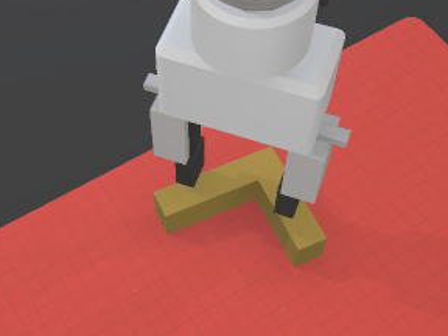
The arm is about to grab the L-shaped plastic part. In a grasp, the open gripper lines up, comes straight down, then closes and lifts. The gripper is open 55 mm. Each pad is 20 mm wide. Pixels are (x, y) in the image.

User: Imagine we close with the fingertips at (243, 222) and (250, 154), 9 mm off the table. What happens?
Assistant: It's held firmly, and lifts cleanly.
